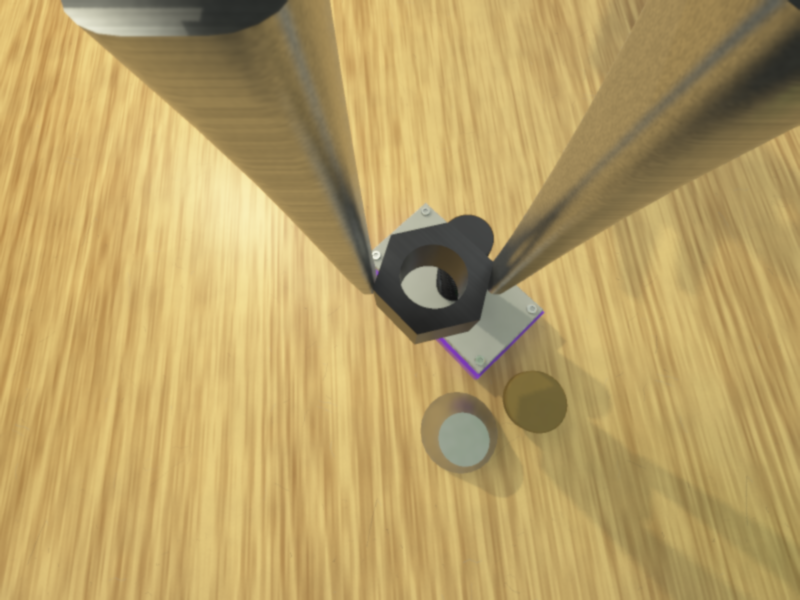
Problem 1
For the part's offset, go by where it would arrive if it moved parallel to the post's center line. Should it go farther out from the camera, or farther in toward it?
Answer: Farther out from the camera, 29.8 mm.
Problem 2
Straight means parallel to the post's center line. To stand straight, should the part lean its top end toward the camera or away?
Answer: toward
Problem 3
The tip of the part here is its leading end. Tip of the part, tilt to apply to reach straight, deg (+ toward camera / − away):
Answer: -4°
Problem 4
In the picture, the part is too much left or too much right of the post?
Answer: Too much left
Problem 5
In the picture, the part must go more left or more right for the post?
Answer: More right
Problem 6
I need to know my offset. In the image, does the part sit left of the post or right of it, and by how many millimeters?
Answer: Left of it, 11.3 mm
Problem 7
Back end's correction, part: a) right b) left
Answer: b
